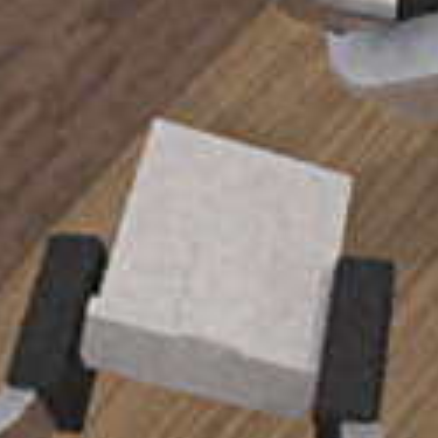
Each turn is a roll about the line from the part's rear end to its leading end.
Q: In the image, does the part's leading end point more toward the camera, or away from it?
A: Away
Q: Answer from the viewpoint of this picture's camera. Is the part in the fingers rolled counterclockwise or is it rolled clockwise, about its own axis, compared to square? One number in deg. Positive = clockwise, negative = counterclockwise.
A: 19
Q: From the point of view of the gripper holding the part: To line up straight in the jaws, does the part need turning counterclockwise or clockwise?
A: Counterclockwise
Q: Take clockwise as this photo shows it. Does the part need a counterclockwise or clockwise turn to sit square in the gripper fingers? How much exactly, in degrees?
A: Counterclockwise, 19°
